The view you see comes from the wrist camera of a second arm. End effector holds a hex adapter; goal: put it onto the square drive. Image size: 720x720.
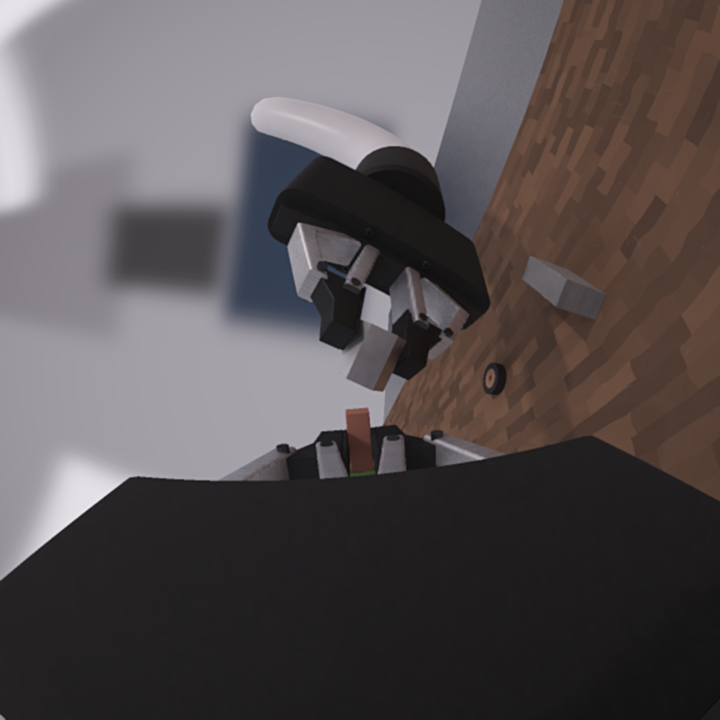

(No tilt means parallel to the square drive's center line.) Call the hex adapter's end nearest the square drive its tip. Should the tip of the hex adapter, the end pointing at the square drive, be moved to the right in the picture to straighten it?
Yes
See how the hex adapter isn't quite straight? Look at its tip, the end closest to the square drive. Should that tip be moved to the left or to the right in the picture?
Right
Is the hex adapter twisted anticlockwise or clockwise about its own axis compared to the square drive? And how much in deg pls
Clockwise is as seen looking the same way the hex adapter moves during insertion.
30° anticlockwise
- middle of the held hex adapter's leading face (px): x=358, y=381
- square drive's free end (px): x=357, y=410
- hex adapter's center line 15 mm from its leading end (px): x=374, y=347
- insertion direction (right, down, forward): [0.08, 0.99, 0.06]
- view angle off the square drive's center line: 77°
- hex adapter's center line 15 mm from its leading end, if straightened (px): x=355, y=343
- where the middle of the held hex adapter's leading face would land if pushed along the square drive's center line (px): x=361, y=410
